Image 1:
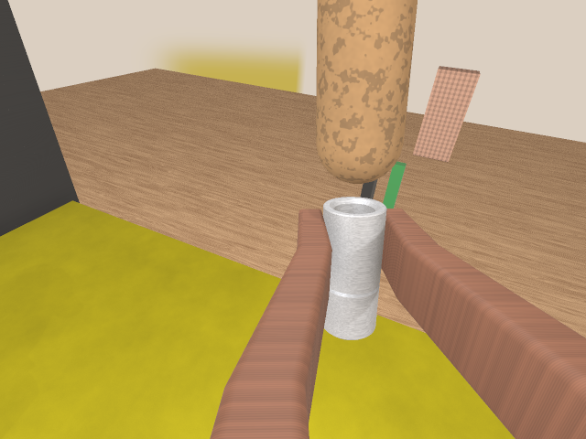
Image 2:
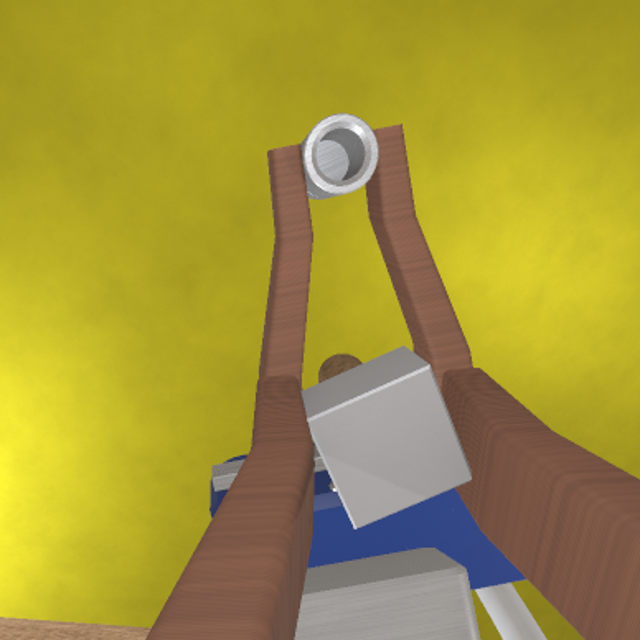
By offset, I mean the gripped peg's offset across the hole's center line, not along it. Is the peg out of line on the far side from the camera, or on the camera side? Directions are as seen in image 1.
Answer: On the camera side, 60 mm.
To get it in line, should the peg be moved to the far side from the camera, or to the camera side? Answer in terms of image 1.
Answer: To the far side from the camera, 60 mm.
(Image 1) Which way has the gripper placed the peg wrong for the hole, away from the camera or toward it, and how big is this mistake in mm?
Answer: Toward the camera, 60 mm.
